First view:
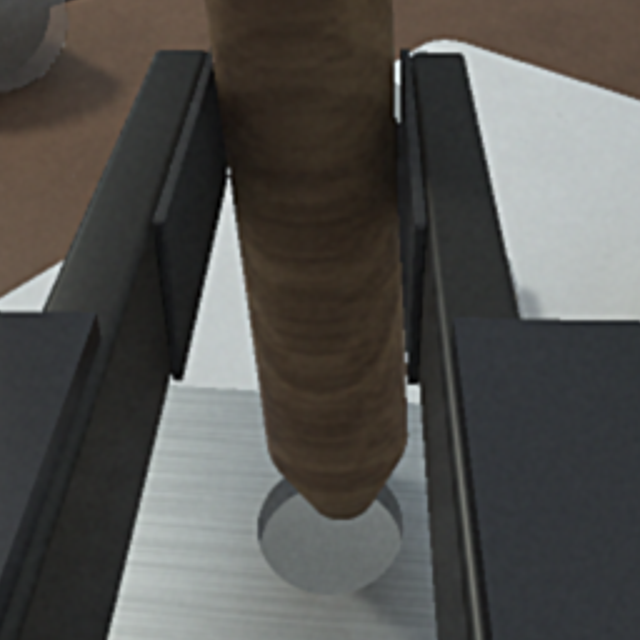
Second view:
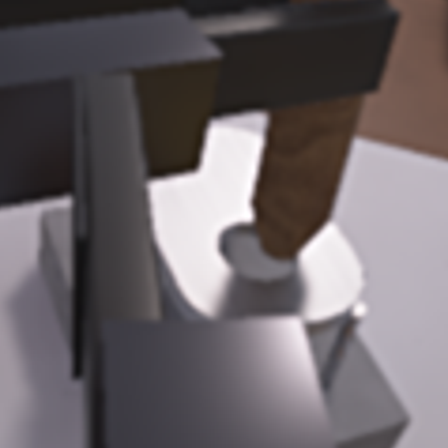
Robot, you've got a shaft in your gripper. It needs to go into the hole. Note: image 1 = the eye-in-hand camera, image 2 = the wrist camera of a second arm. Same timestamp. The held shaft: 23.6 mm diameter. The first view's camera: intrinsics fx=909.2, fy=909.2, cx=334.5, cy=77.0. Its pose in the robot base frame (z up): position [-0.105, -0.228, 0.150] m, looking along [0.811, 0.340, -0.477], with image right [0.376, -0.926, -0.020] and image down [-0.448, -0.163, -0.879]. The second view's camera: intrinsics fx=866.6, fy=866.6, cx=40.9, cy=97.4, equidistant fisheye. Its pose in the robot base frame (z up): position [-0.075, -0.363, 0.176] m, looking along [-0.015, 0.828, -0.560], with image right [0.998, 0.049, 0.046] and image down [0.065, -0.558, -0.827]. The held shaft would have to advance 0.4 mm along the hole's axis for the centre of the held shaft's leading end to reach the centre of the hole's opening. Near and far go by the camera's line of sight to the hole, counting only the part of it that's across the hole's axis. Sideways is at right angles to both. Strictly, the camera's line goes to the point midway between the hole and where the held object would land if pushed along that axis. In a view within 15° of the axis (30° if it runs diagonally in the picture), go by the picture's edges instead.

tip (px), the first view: [342, 489]
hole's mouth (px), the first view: [330, 523]
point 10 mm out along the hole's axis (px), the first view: [328, 483]
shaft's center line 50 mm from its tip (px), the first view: [322, 264]
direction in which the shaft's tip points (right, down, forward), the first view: [0.06, 0.88, 0.47]
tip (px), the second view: [280, 247]
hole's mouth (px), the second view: [258, 248]
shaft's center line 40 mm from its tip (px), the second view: [310, 130]
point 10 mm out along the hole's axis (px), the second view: [265, 222]
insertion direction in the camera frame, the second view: [-0.05, 0.83, 0.56]
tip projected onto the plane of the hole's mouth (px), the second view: [279, 248]
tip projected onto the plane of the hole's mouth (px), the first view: [342, 491]

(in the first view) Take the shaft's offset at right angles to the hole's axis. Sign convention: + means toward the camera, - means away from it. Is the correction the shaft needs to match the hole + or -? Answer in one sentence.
The correction is +.

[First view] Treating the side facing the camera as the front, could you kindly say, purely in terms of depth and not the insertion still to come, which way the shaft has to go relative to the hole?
Toward the front

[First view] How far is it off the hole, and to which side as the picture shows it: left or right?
2.2 mm to the right

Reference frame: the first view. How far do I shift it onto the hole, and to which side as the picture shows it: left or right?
2.2 mm to the left

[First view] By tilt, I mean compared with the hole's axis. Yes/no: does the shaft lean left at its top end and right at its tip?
yes

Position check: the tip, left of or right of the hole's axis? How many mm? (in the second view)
right, 6.0 mm
